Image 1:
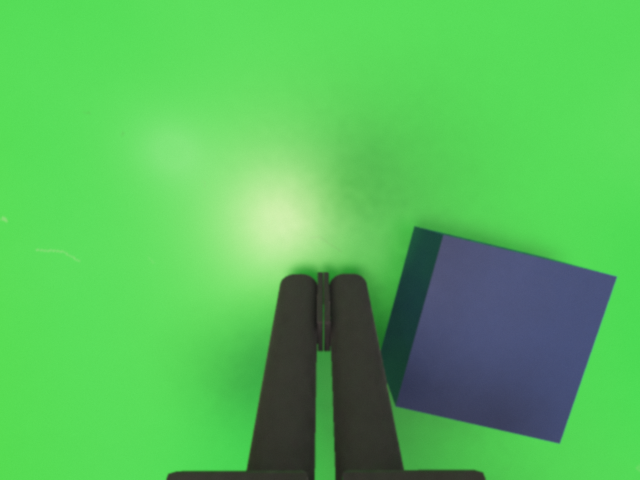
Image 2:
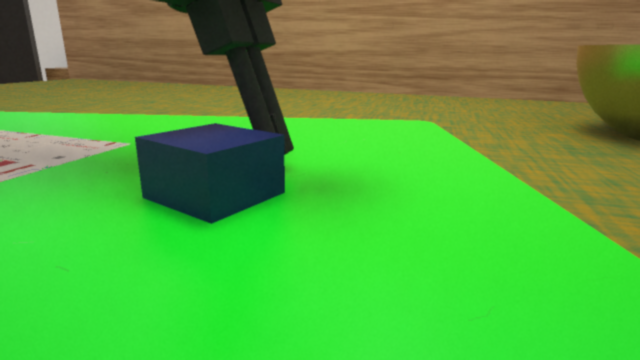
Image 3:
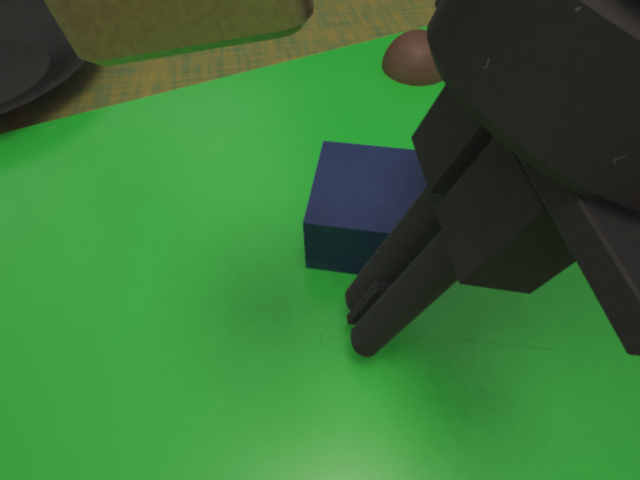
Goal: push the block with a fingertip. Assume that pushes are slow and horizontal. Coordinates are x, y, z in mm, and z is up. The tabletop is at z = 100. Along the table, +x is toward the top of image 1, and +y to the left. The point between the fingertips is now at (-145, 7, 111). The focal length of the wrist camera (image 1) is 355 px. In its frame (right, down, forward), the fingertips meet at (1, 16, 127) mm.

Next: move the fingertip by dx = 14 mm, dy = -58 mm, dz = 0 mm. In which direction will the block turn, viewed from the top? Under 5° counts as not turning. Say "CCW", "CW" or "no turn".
CW
